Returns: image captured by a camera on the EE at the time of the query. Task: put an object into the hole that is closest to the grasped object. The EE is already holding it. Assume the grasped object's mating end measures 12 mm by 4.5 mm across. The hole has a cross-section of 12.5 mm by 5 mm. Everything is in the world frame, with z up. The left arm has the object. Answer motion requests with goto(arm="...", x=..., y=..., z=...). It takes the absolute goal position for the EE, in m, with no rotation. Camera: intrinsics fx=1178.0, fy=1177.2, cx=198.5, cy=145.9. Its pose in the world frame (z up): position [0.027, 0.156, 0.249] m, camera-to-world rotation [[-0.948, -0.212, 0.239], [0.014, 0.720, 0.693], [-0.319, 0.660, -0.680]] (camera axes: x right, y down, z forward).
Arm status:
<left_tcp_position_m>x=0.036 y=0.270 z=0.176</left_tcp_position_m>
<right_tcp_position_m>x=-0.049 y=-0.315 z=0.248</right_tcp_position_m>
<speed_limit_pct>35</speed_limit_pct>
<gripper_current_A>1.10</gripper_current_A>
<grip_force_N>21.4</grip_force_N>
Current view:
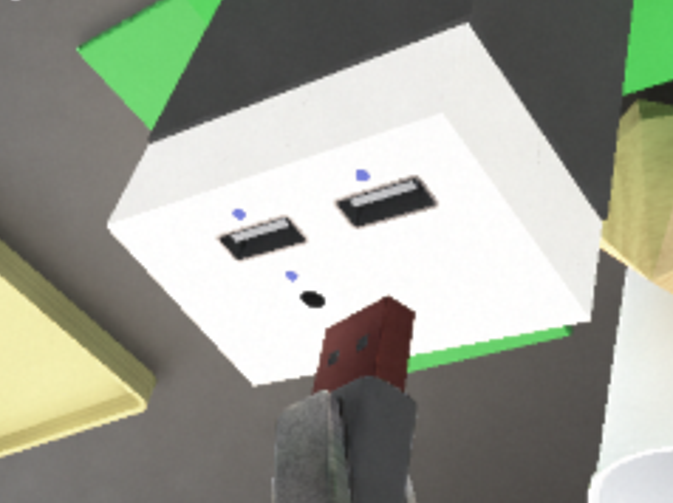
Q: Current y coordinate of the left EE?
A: 0.270

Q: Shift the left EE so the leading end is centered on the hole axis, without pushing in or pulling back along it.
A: goto(arm="left", x=0.038, y=0.267, z=0.176)
